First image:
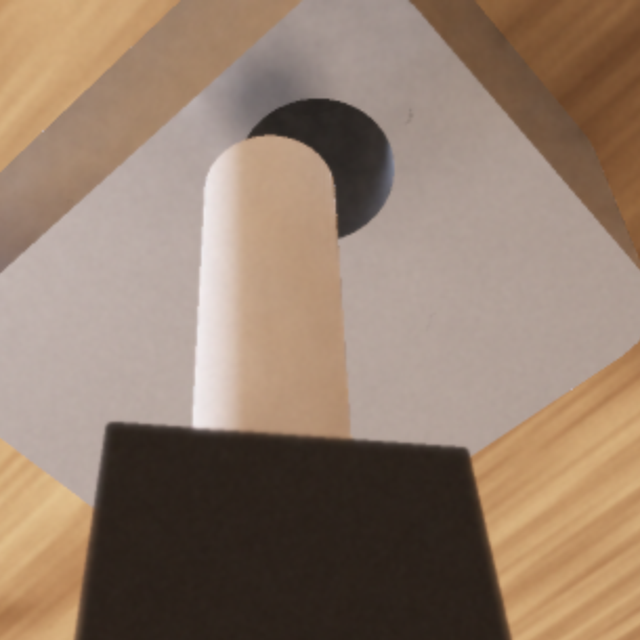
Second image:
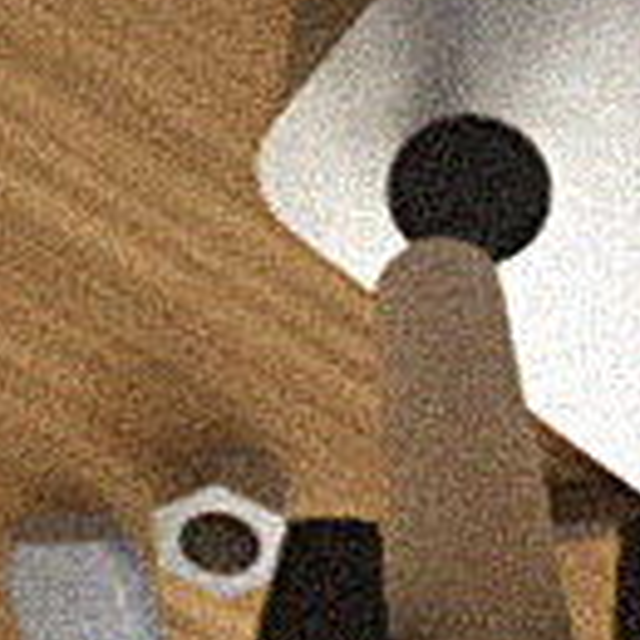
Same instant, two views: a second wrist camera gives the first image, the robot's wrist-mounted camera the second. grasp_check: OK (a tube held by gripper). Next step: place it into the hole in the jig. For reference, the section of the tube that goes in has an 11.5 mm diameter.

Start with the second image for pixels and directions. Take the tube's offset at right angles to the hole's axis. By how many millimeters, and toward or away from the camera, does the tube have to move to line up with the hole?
4.9 mm toward the camera.

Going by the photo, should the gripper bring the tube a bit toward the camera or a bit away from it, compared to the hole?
A bit toward the camera, 4.9 mm.

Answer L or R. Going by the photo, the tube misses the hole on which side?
L

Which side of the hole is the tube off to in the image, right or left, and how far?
Left, 2.4 mm

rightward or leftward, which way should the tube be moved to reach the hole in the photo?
rightward

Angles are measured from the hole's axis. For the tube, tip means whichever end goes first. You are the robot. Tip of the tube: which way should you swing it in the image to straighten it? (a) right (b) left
a
